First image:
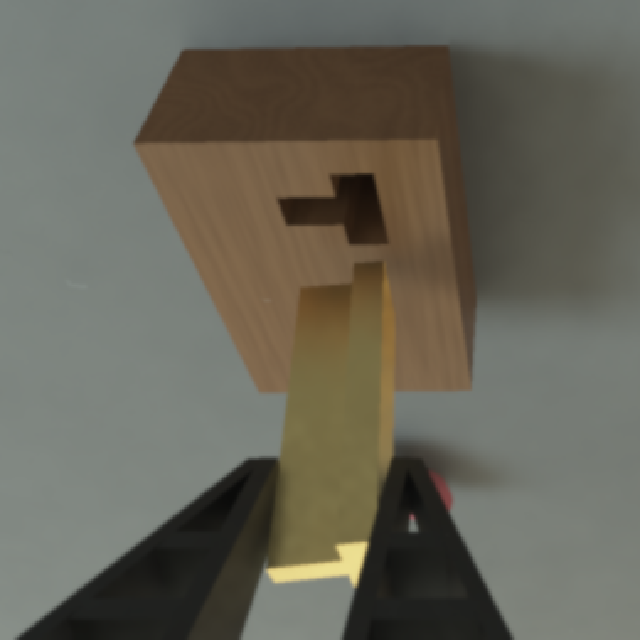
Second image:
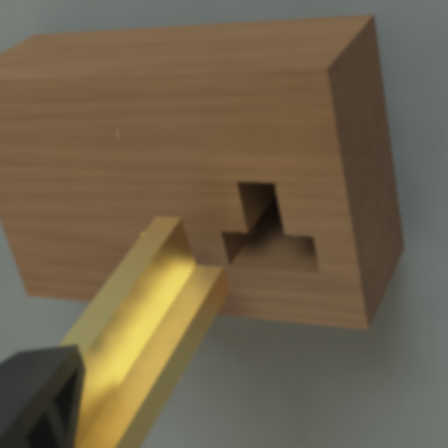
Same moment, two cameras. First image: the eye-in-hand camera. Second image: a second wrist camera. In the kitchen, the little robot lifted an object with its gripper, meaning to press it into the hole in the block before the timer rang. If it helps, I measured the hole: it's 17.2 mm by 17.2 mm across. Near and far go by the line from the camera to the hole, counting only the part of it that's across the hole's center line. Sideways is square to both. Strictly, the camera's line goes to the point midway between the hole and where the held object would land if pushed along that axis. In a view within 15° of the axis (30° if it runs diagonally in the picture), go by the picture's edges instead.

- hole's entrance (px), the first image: [331, 211]
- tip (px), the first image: [346, 292]
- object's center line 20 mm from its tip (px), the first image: [340, 390]
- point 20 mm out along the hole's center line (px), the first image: [309, 304]
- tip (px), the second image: [179, 252]
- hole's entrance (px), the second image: [264, 227]
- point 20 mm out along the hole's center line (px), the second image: [214, 296]
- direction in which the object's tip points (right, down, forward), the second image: [0.34, -0.54, 0.77]
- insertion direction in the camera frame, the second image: [0.36, -0.45, 0.82]
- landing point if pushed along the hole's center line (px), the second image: [199, 230]
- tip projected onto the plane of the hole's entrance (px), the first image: [353, 260]
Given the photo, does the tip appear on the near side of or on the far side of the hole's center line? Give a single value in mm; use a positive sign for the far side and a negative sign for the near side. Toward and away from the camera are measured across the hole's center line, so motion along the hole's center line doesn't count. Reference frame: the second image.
9.8
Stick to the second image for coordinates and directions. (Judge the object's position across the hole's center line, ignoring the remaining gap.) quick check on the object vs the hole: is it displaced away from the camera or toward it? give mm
away from the camera, 9.8 mm
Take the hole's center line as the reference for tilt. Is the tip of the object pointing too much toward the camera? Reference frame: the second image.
Yes
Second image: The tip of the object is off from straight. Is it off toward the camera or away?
toward
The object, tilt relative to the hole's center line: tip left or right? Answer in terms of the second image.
left
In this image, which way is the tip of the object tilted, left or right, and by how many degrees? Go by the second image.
Left, 5 degrees
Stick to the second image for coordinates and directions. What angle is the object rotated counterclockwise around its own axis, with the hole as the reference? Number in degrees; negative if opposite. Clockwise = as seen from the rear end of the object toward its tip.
-1
